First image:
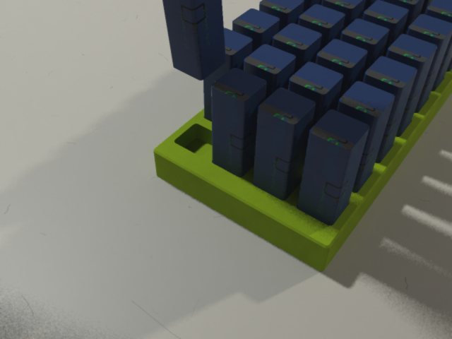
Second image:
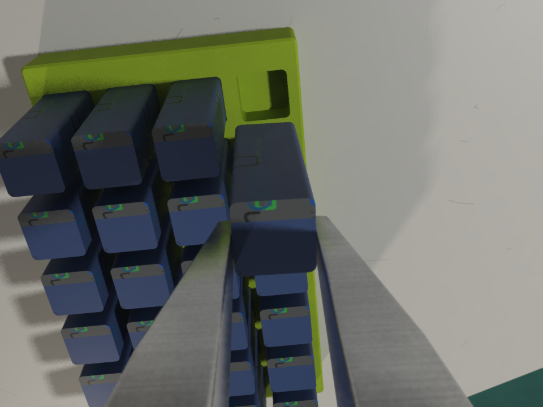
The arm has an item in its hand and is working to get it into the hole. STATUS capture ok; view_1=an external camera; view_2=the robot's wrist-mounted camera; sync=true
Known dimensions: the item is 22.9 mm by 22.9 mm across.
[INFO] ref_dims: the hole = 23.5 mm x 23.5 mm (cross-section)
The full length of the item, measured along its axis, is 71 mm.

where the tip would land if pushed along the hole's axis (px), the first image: (202, 136)
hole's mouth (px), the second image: (263, 96)
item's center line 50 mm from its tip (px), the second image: (271, 206)
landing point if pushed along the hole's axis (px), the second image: (264, 103)
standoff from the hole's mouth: 55.8 mm
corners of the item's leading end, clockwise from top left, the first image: (171, 66), (198, 47), (227, 60), (201, 81)
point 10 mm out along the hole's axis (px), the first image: (197, 127)
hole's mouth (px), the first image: (198, 139)
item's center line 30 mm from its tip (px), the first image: (194, 17)
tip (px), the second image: (266, 151)
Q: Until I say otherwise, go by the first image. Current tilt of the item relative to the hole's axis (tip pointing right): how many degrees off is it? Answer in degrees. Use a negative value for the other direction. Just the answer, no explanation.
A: +4
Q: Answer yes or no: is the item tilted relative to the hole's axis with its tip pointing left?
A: no
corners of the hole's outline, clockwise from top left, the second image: (235, 74), (286, 69), (290, 117), (242, 122)
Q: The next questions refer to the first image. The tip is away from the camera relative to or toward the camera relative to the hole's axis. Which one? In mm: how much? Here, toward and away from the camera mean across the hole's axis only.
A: away, 2.8 mm
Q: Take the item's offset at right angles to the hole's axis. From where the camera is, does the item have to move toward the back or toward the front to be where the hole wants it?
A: front
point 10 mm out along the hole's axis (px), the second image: (264, 103)
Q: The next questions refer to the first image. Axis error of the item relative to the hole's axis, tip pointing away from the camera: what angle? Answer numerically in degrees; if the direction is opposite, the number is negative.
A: +3
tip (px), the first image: (199, 63)
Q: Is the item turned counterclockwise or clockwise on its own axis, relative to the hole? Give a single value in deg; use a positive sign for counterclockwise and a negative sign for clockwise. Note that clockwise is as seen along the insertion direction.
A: -3
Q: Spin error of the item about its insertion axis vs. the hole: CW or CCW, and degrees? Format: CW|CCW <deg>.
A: CW 3
